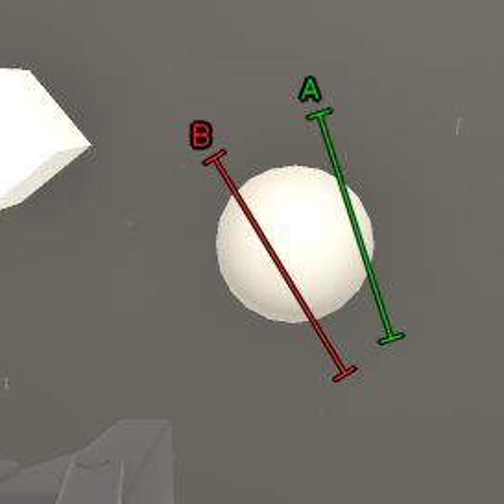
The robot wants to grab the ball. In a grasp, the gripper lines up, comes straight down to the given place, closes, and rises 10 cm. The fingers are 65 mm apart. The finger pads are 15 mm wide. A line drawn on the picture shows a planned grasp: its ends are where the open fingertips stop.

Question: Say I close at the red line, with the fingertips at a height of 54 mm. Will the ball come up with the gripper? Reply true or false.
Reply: false
